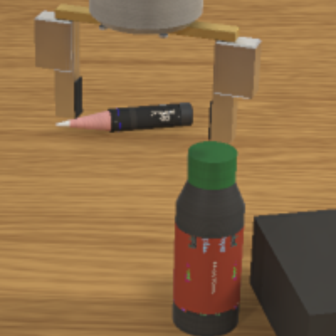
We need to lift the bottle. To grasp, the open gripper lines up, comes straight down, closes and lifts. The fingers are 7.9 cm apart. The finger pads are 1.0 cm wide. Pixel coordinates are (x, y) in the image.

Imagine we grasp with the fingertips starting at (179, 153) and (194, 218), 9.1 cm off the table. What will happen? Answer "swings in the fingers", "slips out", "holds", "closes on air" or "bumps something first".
slips out
